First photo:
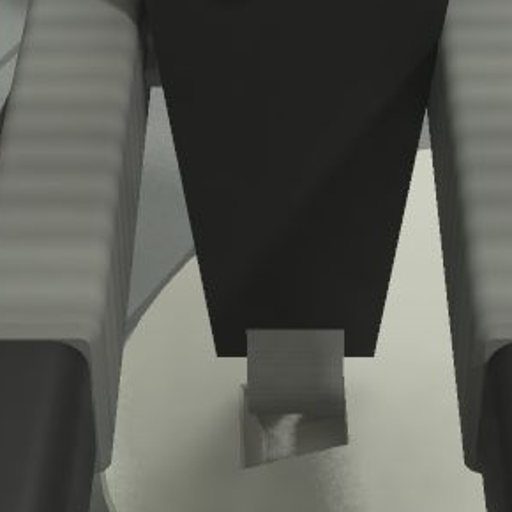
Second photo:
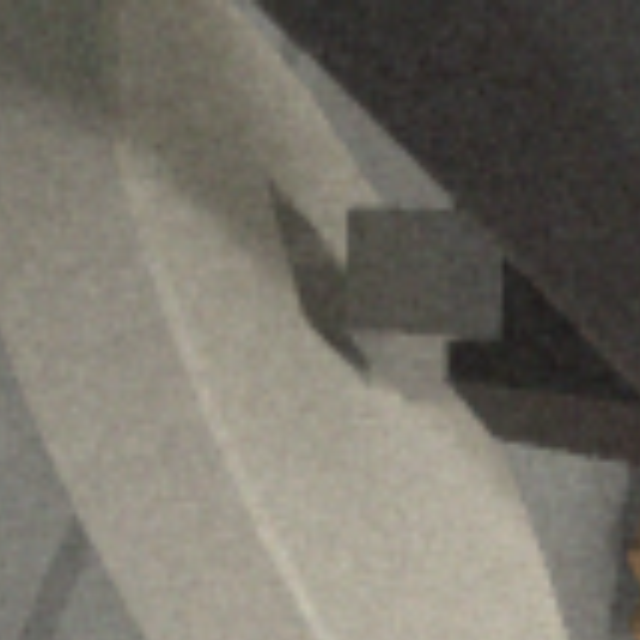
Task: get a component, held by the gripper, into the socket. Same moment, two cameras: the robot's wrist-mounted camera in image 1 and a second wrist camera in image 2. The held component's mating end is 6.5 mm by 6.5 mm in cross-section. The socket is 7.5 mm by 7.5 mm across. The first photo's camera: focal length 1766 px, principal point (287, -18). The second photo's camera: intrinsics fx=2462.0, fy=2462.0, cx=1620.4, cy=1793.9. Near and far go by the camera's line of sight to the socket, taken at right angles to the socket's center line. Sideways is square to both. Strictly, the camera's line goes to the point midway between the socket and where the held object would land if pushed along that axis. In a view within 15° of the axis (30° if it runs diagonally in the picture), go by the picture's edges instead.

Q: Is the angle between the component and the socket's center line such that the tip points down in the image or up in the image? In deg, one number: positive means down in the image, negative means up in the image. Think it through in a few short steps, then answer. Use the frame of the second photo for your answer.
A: Tip at (375, 305)
10 mm back along its center line: (561, 314)
If it were straight, that would be at (554, 256)
The difference has a component of 58.2 px down in the image
At about 23.0 px/mm, that's 58.2 / 23.0 = 2.5 mm
Its tail end leans asin(2.5 / 10) = 14° that way, so its tip points up in the image
Answer: -14
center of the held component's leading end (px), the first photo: (295, 380)
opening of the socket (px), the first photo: (292, 413)
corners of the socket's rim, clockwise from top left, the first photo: (242, 386), (339, 362), (345, 442), (243, 466)
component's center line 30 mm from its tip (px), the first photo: (296, 39)
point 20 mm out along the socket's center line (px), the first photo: (198, 214)
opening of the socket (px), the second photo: (323, 287)
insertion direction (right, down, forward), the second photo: [-0.97, 0.26, 0.01]
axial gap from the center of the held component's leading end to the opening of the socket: 2.0 mm
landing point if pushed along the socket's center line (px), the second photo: (338, 315)
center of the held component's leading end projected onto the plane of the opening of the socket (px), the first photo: (303, 399)
